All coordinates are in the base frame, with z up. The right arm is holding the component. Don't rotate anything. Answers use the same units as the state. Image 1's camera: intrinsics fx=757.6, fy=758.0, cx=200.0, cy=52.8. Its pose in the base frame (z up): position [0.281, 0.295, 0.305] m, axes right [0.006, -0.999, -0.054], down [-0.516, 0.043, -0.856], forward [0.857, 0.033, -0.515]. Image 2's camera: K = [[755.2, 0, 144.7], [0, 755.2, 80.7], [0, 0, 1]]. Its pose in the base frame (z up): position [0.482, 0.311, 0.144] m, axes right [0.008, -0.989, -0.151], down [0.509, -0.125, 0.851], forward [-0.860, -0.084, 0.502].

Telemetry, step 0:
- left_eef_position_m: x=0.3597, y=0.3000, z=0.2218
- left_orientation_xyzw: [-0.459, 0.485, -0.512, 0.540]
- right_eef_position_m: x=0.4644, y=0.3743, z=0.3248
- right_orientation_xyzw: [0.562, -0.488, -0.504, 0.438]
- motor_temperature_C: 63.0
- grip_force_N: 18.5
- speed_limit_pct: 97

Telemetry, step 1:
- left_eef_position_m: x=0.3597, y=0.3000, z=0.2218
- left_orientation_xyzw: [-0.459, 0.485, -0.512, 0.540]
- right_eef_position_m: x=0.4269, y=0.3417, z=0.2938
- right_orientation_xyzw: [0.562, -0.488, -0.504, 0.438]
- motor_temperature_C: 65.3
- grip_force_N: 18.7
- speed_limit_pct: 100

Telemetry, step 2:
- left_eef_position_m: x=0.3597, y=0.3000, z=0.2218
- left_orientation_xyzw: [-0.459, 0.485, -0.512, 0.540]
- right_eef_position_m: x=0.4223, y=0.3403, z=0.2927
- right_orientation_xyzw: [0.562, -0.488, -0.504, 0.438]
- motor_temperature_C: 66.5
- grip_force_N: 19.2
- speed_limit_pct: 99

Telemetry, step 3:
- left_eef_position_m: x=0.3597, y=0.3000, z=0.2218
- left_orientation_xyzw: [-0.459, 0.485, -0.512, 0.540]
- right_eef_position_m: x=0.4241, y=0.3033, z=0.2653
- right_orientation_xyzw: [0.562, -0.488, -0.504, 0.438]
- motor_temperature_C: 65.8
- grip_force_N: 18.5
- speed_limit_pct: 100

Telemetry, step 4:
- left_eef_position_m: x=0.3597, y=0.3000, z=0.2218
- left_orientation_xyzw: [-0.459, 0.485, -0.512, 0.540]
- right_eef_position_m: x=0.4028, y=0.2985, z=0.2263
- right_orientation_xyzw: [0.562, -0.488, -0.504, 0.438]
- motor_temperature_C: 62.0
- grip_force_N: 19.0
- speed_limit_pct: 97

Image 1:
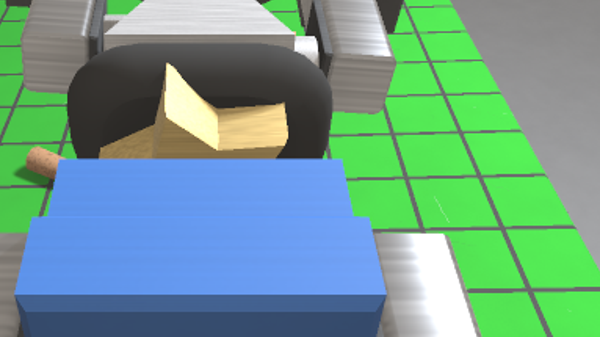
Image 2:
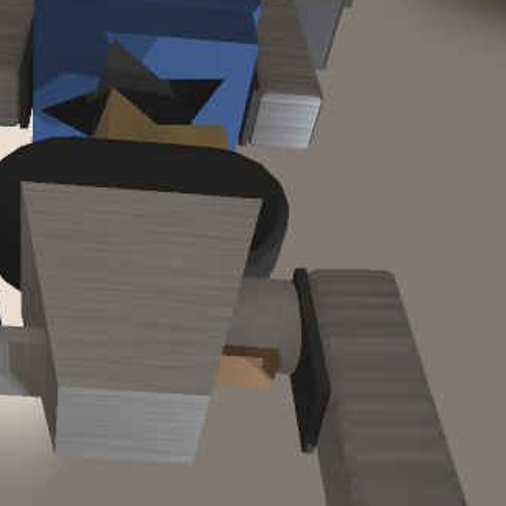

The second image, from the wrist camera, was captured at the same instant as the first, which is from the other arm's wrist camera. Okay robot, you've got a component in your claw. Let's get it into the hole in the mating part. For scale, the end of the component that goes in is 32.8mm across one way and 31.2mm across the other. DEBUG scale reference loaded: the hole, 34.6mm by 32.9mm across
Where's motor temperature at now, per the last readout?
62.0 C

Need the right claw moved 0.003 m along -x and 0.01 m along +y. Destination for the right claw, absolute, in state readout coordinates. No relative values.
x=0.3998, y=0.3085, z=0.2263

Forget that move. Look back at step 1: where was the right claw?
x=0.4269, y=0.3417, z=0.2938
